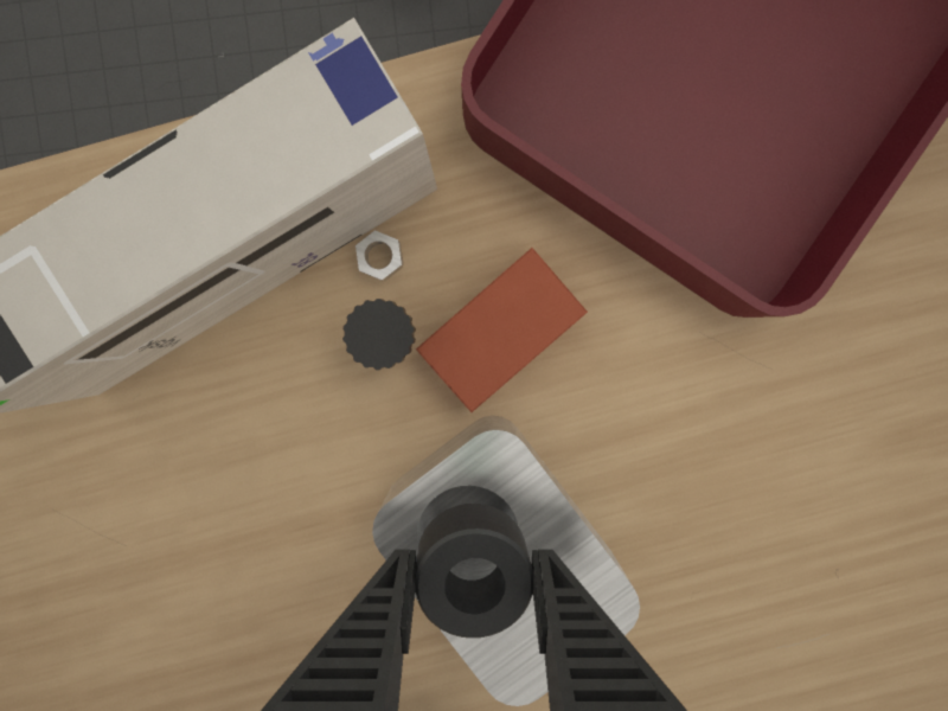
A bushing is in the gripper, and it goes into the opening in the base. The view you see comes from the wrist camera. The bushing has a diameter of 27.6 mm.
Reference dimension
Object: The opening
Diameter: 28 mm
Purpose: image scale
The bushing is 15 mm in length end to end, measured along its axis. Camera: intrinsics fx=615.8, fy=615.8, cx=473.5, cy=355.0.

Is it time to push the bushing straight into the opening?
Not yet. Swing the bushing's tail end 3° left and 7° towards the camera, pivoting on its leading end. Move the bushing 0.0011 m left and 0.0006 m towards the camera. Then guide it straight in.
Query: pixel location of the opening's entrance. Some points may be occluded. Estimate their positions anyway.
(468, 536)
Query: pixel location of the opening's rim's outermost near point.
(469, 485)
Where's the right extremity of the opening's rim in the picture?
(519, 537)
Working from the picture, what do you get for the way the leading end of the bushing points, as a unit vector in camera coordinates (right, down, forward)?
[-0.05, -0.18, 0.98]
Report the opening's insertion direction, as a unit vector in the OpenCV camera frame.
[0.00, -0.05, 1.00]
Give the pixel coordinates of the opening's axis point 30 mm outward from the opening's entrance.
(466, 582)
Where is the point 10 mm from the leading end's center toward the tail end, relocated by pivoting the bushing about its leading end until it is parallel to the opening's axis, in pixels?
(472, 570)
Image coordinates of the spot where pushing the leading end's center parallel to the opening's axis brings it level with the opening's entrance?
(472, 538)
